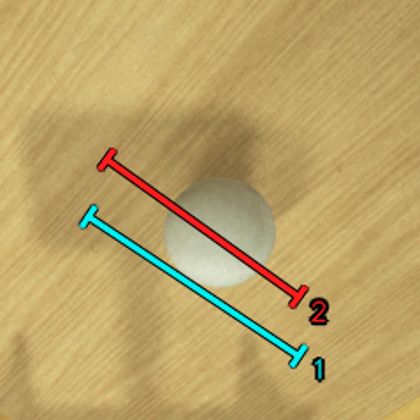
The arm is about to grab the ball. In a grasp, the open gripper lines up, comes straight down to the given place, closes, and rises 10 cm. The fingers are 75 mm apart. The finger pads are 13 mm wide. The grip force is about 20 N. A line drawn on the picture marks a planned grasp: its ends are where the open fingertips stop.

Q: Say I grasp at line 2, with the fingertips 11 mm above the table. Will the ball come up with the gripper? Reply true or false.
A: true
